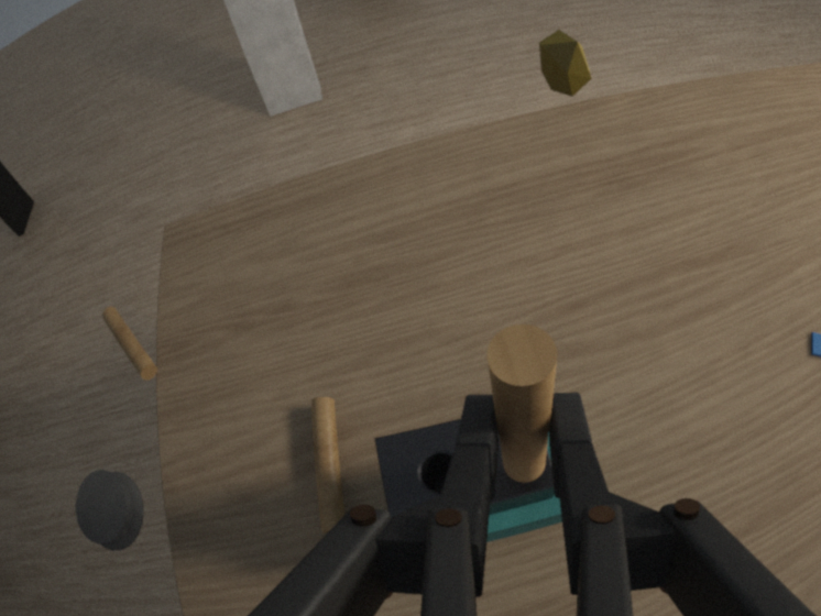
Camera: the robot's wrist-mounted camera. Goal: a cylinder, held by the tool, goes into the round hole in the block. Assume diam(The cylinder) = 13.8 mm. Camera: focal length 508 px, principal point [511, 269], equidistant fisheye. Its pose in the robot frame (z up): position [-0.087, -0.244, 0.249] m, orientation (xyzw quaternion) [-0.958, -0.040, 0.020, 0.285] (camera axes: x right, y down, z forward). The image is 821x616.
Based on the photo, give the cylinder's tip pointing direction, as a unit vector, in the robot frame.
[0.02, -0.08, -1.00]
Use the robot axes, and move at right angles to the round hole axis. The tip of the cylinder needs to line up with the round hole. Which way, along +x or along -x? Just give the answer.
-x
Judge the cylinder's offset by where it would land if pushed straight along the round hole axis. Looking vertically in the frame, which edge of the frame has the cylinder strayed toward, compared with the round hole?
The top edge
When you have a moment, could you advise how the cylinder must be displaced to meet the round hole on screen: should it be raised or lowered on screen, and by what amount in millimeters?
Lowered, 1.9 mm
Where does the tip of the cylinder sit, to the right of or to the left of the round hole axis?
right
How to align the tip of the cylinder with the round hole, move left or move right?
left
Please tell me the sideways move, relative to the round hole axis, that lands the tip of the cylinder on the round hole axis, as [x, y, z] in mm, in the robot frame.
[-28.8, -4.5, 0.0]
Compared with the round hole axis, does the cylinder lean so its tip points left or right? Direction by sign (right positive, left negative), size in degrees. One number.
1
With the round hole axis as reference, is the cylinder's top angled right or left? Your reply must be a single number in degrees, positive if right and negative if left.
-1
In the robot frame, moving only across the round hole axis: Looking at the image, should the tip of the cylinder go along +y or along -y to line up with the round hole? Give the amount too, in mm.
4.5 mm -y
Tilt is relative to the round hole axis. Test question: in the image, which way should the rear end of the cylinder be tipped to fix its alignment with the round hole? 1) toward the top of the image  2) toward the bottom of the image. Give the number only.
2
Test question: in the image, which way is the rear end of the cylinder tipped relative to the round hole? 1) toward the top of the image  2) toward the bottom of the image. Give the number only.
1
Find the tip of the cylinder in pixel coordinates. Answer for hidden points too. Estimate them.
[524, 462]
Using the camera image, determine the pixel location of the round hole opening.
[440, 472]
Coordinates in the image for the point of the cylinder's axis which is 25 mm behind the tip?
[523, 438]
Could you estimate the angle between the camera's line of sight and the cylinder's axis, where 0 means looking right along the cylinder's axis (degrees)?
16
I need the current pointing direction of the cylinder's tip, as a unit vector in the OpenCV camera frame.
[0.03, 0.61, 0.79]
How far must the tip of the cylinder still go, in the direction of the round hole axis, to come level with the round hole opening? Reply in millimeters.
Can't tell exactly when looking along the axis: roughly 7 to 26 mm. A side view would help.
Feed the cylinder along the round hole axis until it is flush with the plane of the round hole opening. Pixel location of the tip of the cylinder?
[524, 467]
